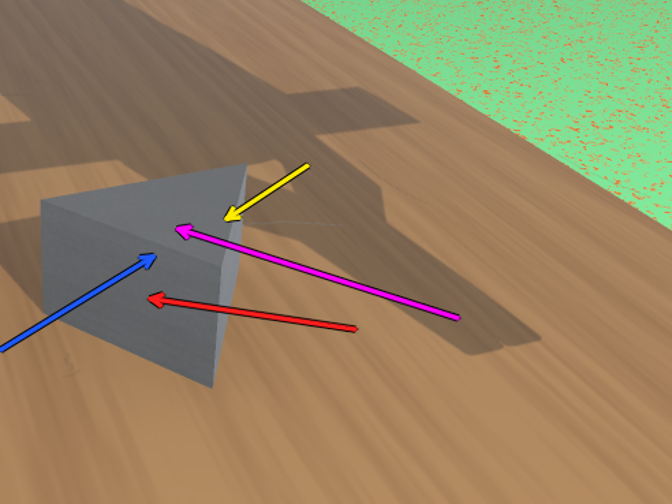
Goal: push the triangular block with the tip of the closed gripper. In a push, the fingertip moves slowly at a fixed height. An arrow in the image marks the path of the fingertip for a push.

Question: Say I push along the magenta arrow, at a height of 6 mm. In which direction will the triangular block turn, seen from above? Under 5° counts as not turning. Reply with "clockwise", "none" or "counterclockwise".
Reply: counterclockwise
